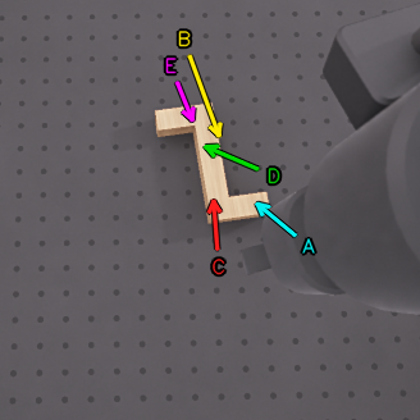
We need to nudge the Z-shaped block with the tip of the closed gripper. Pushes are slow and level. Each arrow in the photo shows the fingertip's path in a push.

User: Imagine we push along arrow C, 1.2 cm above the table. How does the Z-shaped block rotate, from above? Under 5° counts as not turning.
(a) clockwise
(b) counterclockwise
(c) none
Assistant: c
